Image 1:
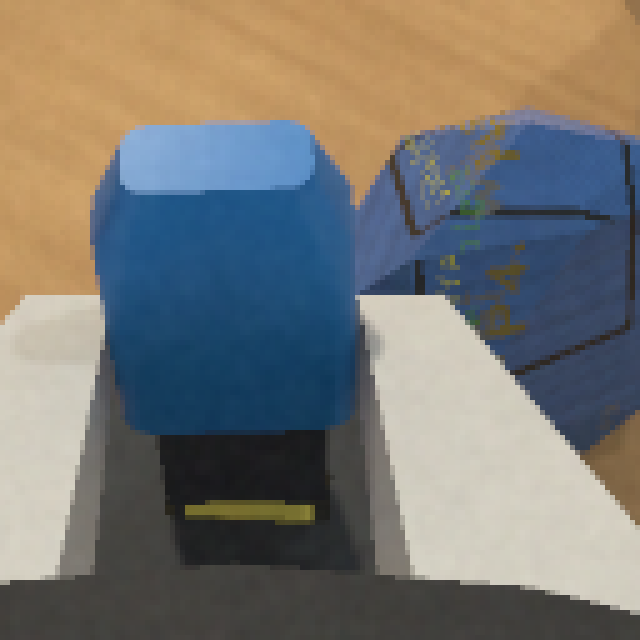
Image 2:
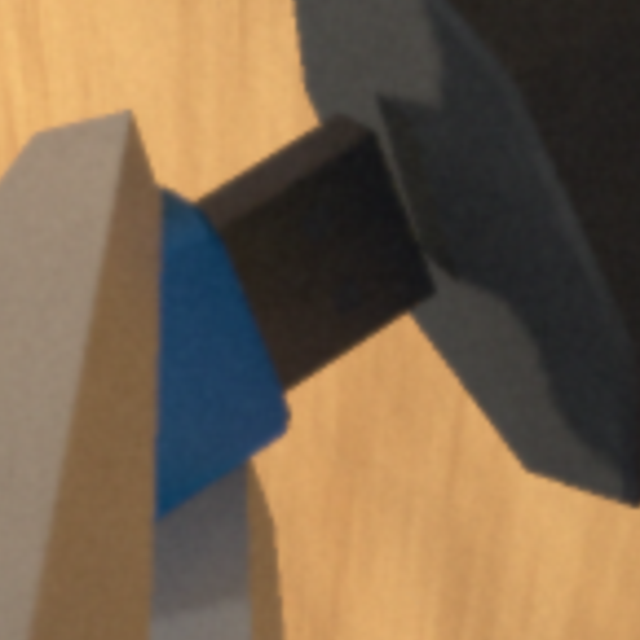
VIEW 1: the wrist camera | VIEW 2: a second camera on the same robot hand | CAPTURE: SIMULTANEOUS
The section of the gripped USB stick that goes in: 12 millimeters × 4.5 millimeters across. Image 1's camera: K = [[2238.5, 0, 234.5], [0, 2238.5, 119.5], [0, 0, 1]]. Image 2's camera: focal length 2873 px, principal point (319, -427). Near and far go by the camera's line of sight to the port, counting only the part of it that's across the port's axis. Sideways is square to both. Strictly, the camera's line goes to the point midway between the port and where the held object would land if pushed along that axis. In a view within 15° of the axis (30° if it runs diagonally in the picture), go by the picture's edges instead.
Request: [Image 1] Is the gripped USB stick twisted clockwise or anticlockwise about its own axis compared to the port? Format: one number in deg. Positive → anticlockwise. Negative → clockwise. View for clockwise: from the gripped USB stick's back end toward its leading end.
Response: 3
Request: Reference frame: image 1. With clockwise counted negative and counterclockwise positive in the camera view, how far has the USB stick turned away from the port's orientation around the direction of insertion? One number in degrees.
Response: +3°
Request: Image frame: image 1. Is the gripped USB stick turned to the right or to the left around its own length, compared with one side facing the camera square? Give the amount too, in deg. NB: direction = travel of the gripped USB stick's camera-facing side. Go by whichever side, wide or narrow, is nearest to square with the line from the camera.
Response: left, 5 degrees
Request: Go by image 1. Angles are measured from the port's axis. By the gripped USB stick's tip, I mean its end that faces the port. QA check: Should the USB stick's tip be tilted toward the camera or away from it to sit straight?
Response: The tip should be tilted 5° toward the camera.
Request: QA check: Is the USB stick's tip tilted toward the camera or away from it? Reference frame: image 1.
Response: The tip is tilted 5° away from the camera.
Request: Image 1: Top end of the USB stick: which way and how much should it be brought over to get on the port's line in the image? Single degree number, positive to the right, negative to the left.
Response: 3°
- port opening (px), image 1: (248, 493)
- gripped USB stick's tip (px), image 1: (247, 477)
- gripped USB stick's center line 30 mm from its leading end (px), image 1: (224, 239)
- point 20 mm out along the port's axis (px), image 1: (247, 322)
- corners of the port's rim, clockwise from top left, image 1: (169, 463), (331, 470), (329, 523), (164, 516)
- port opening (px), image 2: (416, 187)
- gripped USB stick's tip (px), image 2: (389, 201)
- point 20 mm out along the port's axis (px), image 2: (126, 338)
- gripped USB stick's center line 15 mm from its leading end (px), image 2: (186, 331)
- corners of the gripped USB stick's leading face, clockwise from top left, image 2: (339, 109), (376, 128), (440, 293), (402, 271)
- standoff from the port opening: 1.9 mm
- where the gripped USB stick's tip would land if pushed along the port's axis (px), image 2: (416, 187)
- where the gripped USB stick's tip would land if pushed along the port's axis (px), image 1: (247, 492)
